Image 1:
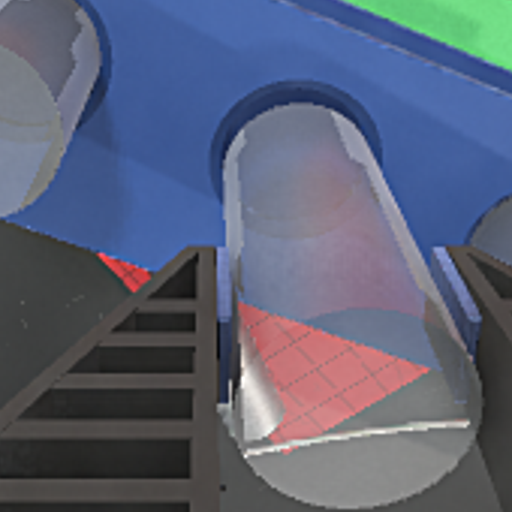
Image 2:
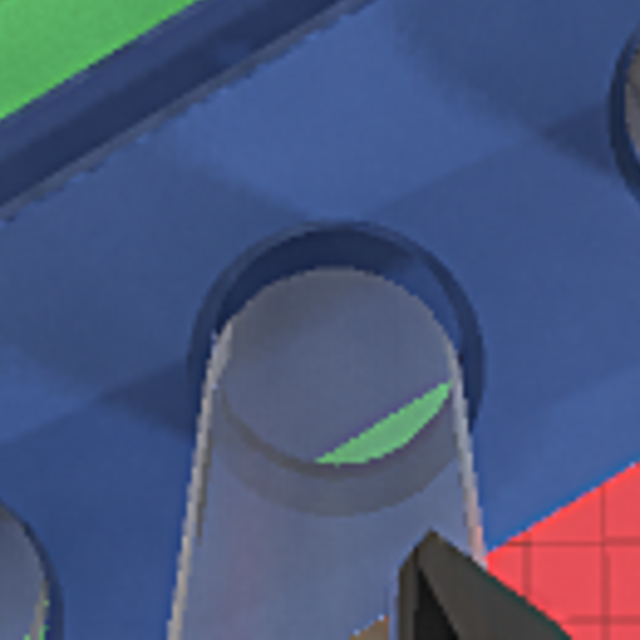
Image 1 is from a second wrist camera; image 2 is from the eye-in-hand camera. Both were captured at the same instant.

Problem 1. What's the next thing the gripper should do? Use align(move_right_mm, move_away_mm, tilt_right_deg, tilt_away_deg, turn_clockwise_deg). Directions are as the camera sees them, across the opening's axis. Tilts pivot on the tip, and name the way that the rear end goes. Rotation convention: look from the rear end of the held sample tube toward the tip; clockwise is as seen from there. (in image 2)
align(0.2, 0.2, 0, 0, 0)
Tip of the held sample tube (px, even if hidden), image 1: [297, 172]
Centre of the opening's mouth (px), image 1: [295, 162]
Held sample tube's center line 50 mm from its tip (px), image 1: [344, 364]
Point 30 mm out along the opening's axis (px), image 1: [317, 254]
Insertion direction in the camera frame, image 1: [0.00, -0.42, 0.91]
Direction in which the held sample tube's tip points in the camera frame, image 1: [0.00, -0.41, 0.91]
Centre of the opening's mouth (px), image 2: [336, 368]
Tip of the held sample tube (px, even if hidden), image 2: [333, 388]
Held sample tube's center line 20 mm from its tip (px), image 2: [333, 569]
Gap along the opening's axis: 3.1 mm
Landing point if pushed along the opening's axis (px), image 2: [333, 366]
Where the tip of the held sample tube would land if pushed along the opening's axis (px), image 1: [295, 164]
